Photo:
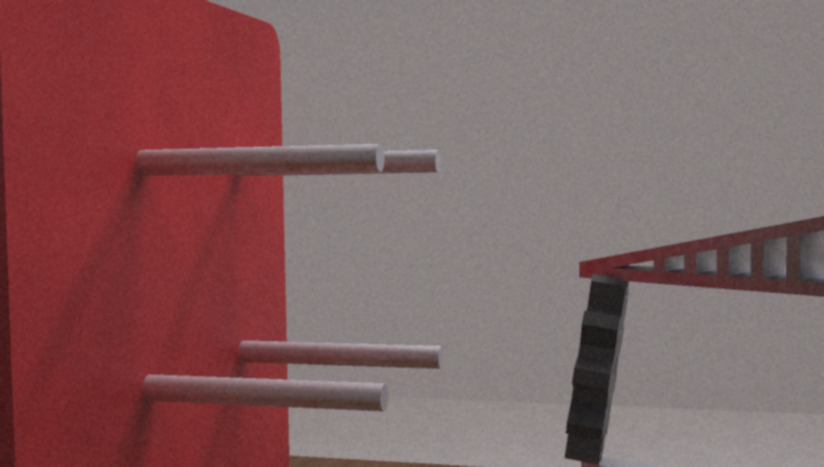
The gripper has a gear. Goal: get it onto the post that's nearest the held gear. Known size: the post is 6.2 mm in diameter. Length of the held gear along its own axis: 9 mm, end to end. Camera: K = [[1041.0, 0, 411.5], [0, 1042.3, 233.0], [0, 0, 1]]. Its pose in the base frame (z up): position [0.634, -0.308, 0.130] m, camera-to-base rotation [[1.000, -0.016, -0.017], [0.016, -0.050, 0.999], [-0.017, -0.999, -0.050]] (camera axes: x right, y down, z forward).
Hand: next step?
Tilt the gear's back end 8° toward the top of the picture and 2° to the near side, pivoting on its leading end. Shift the gear 1 mm to the far side. Then guide it straight on.
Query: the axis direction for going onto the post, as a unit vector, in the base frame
[-0.97, 0.25, 0.00]
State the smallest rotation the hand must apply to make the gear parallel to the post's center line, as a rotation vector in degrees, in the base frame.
[-2, -8, -1]
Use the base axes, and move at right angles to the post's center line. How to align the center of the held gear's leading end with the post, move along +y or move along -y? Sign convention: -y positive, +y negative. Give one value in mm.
-1
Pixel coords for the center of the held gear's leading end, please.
(581, 362)
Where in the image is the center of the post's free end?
(441, 357)
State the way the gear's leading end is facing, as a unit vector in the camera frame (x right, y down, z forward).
[-0.96, -0.15, 0.24]
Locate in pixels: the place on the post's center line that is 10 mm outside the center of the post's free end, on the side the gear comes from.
(476, 358)
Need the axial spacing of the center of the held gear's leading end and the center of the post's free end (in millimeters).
38 mm
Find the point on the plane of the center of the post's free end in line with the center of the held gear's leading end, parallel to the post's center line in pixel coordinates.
(440, 358)
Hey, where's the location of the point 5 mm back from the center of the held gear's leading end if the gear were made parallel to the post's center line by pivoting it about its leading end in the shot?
(600, 363)
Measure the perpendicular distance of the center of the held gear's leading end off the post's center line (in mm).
1 mm
